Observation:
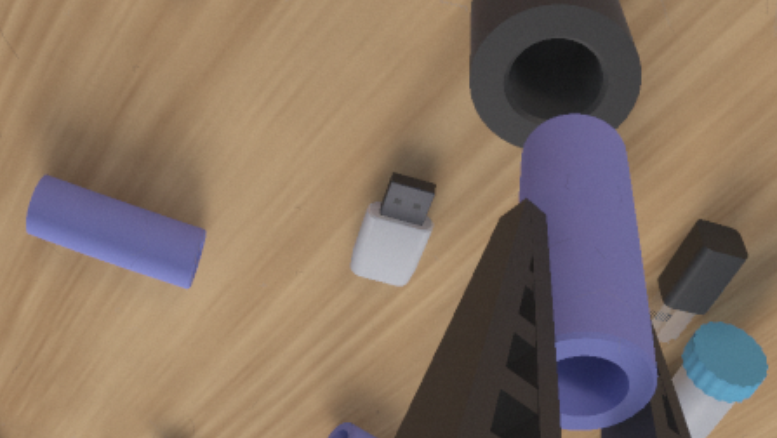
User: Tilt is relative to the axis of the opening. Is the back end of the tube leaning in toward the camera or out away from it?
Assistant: toward

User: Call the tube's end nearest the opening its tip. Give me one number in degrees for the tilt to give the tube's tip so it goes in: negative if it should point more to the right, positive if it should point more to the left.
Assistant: +3.7°

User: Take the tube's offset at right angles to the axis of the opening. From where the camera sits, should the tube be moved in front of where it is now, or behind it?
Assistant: behind

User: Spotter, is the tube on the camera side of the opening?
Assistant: Yes

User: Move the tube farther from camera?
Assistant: Yes

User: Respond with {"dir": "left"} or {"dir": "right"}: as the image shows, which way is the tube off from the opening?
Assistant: {"dir": "right"}

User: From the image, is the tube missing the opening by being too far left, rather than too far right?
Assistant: No
